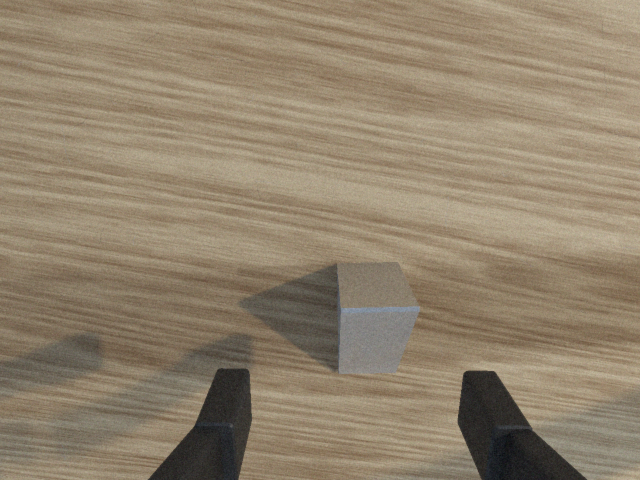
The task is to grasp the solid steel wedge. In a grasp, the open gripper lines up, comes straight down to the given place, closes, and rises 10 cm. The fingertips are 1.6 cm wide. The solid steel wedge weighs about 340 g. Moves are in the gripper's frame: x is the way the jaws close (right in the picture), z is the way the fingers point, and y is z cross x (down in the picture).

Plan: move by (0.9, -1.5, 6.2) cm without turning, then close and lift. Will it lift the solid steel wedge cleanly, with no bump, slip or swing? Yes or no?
Yes
